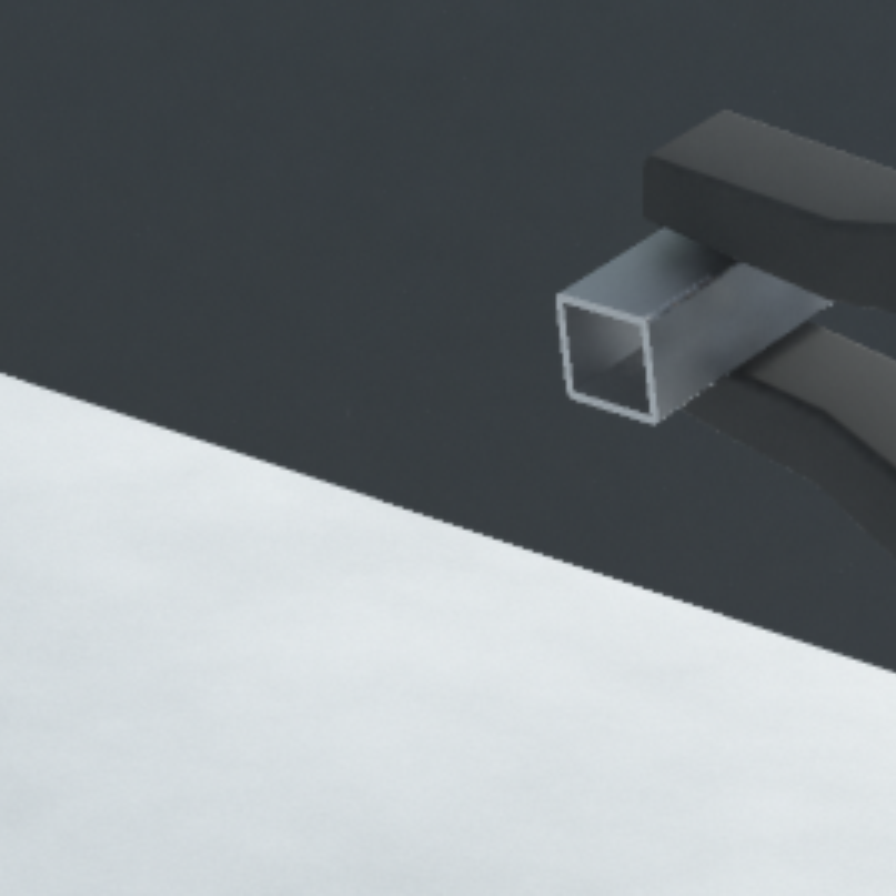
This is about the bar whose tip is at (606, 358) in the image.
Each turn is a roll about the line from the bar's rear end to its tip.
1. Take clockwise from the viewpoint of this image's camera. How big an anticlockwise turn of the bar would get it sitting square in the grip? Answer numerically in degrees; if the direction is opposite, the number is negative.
-9
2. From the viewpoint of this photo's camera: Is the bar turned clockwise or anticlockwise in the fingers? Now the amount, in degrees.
anticlockwise, 9 deg
